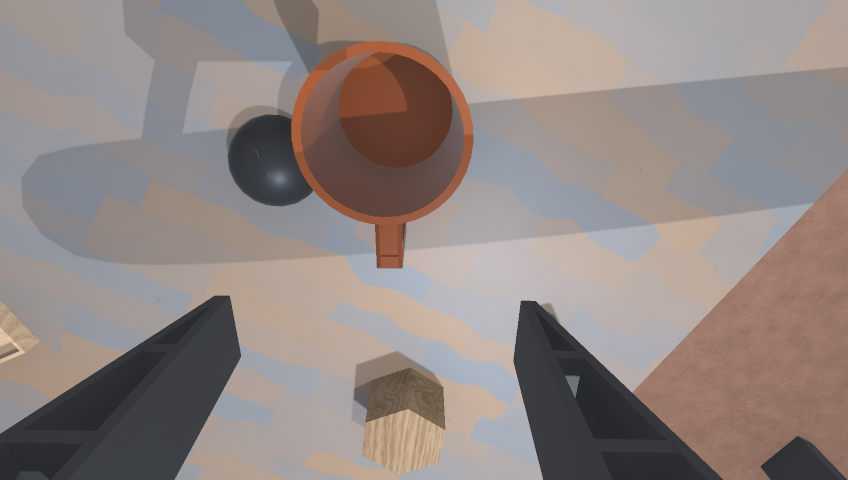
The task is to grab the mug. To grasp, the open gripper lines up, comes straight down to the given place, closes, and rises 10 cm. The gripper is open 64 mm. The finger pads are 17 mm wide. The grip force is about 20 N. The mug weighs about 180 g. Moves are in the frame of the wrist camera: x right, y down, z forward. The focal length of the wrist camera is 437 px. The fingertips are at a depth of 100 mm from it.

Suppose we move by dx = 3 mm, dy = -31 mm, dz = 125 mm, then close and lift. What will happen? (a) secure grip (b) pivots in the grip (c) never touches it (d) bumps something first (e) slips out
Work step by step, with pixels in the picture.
Open fingertips: (346, 217) and (471, 219)
Their height above the table: 39 mm
Way in: clear.
The fingers overlap it by 31 mm from their tips.
Width at the pads: 13 mm
Once gripped, the pads press on it head-on.
Weight: about 180 g
Center of mass: (391, 134), 44 mm horizontally from the middle of where it's gripped
The pads can hold that.
Answer: a

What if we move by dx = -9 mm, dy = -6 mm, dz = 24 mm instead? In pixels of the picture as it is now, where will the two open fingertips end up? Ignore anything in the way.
(238, 287) and (465, 291)
